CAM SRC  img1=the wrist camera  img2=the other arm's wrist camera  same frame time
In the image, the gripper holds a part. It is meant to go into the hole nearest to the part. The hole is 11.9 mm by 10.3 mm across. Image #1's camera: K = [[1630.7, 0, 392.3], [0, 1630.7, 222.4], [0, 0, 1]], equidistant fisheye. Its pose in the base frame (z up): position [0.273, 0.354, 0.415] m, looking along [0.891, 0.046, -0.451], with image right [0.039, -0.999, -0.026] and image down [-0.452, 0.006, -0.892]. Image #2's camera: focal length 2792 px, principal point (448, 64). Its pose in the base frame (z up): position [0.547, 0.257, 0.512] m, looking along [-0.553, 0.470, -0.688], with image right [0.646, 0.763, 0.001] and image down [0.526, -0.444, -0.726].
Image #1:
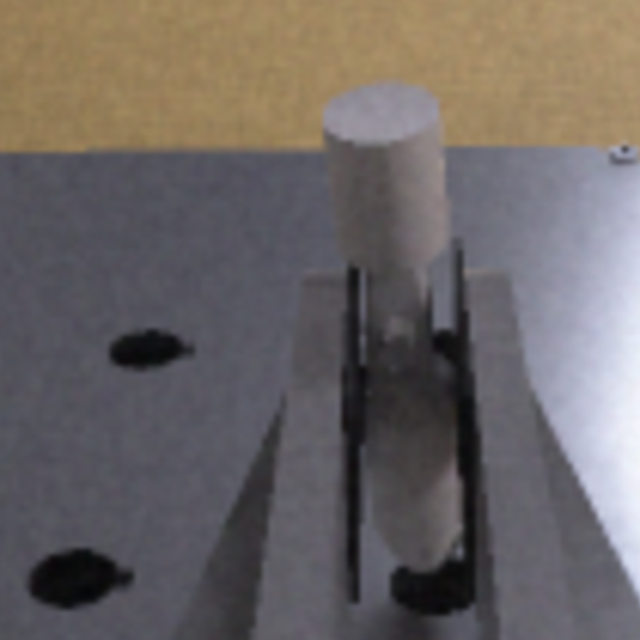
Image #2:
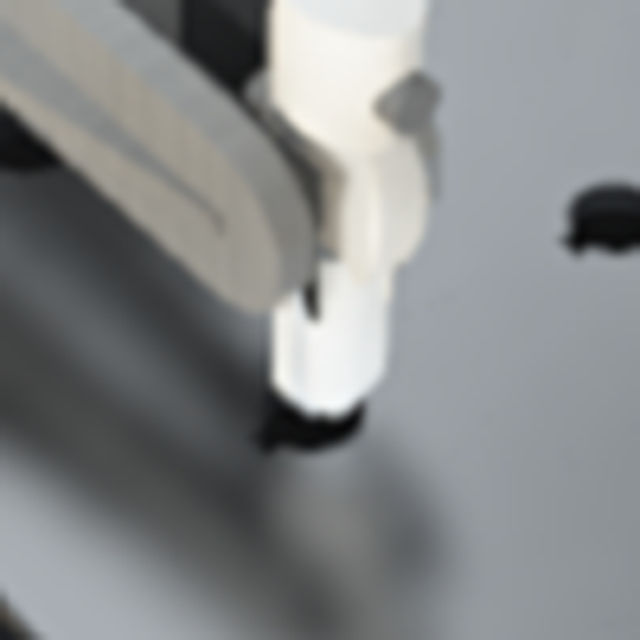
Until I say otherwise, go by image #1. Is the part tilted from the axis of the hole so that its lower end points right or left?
Right

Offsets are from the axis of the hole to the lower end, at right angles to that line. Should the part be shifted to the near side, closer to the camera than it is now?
Yes

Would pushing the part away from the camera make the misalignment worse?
Yes

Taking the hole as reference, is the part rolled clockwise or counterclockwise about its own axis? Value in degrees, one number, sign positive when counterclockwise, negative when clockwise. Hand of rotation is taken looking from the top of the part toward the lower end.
2

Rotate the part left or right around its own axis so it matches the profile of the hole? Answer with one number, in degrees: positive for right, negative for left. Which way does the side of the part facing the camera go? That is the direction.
-2
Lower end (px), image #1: (422, 558)
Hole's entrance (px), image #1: (436, 584)
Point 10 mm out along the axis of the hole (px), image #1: (435, 510)
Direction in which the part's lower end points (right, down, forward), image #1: [0.08, 0.90, 0.43]
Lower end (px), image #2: (332, 394)
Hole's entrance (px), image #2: (312, 411)
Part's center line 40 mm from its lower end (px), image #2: (345, 85)
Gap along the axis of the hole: 2.5 mm
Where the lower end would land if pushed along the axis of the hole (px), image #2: (333, 411)
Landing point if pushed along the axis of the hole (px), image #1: (422, 576)
